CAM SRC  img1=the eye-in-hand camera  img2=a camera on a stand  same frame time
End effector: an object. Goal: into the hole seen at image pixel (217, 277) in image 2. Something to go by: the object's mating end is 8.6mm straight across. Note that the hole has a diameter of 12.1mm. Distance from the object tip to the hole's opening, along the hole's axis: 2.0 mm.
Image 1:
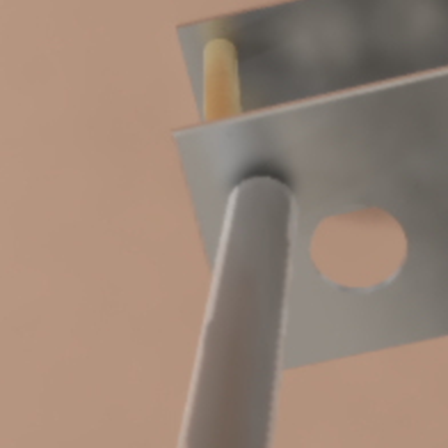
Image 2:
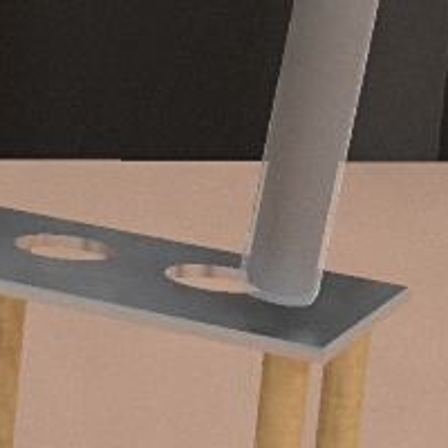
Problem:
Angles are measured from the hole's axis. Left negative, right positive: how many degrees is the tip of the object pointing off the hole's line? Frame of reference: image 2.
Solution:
-5°
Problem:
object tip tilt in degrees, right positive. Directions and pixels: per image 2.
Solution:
-5
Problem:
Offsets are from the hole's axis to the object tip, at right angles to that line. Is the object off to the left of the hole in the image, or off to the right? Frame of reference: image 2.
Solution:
It's off to the right.
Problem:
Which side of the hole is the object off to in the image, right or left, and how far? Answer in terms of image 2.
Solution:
Right, 6.7 mm
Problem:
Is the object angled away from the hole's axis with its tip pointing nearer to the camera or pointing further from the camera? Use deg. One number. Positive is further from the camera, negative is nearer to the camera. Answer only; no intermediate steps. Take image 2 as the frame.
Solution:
3
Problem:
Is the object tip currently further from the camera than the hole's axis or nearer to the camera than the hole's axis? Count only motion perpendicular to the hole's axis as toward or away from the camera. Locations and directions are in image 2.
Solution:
nearer
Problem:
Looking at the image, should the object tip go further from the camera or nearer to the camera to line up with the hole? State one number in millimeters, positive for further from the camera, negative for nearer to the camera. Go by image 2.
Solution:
12.0
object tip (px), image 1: (263, 205)
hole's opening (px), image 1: (358, 249)
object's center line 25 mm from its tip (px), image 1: (247, 305)
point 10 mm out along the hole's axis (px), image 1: (367, 287)
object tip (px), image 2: (276, 293)
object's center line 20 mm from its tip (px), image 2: (312, 115)
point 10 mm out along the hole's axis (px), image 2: (226, 192)
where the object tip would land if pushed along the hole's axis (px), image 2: (274, 311)
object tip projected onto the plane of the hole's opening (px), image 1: (262, 198)
